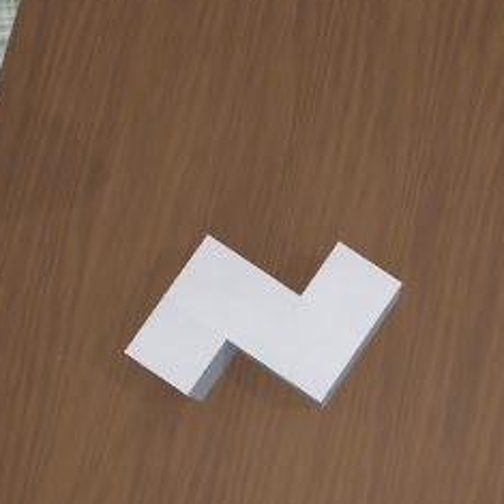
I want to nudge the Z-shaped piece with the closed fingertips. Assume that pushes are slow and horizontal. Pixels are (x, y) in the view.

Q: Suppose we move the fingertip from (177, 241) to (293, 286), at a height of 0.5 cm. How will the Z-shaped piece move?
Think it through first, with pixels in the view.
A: In the view, it goes mostly right.
The center of mass is at (267, 324). Projected to the push's height, it's at (270, 328).
The push's line passes above the center of mass.
Pushing right, above the center of mass, turns it clockwise.
Answer: It slides, and turns clockwise by about 25° (seen from above).
